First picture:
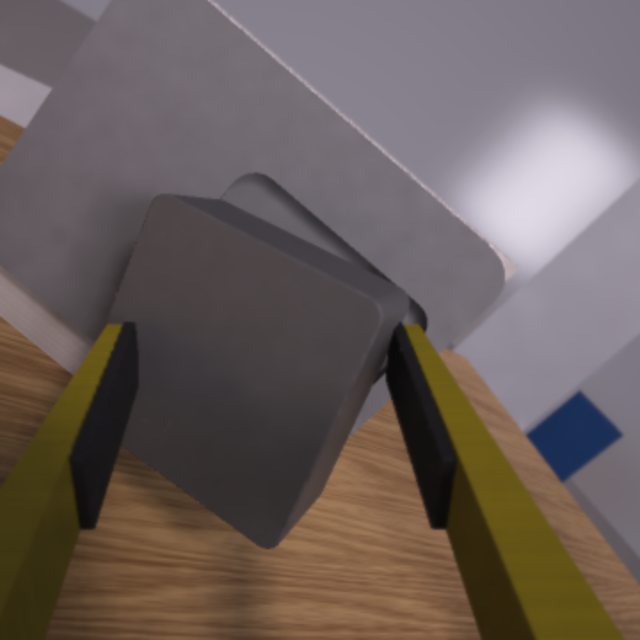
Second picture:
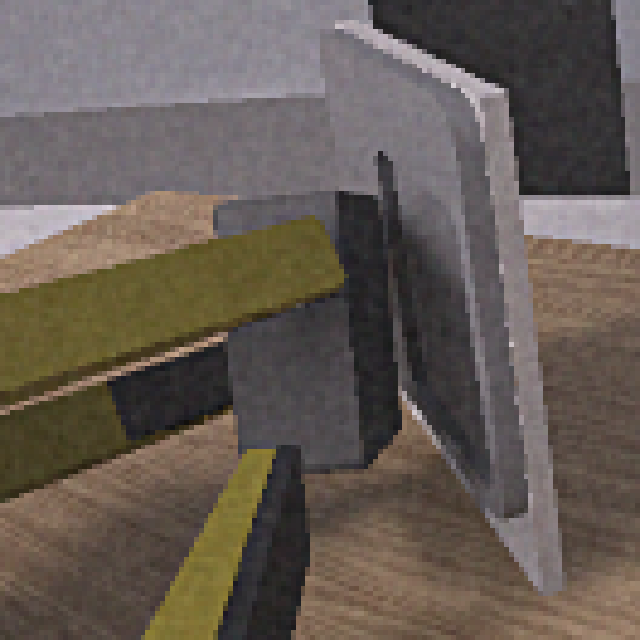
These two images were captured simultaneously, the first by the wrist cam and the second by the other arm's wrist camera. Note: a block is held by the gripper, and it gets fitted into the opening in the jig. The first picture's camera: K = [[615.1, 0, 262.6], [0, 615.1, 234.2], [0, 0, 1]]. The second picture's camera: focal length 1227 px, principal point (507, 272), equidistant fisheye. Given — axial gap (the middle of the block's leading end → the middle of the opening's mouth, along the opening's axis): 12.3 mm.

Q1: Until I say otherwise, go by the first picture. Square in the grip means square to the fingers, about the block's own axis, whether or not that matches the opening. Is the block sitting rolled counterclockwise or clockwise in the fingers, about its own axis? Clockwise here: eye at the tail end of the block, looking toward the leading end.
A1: Clockwise
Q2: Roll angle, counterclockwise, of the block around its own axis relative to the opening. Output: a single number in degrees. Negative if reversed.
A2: 19.3
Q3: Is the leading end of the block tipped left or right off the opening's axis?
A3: Right
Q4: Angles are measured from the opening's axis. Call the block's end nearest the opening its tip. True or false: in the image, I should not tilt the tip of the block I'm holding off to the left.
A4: False
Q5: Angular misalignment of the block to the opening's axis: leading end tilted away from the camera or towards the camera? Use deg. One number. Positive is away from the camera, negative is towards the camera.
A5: 8.6
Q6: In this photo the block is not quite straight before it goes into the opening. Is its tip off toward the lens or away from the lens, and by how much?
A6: Away from the lens, 8.6°
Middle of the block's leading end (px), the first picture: (262, 344)
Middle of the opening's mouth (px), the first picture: (267, 326)
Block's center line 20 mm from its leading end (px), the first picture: (221, 360)
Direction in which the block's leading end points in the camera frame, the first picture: [0.41, 0.00, 0.91]
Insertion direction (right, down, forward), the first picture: [0.15, -0.26, 0.95]
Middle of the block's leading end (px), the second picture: (373, 321)
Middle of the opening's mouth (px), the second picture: (430, 311)
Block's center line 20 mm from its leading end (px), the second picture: (279, 330)
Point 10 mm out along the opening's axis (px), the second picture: (384, 323)
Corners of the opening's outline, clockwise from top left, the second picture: (373, 145), (455, 213), (495, 499), (411, 385)
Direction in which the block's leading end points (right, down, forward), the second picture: [0.99, -0.10, -0.05]
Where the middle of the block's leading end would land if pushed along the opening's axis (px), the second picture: (429, 307)
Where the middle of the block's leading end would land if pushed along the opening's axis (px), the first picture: (270, 323)
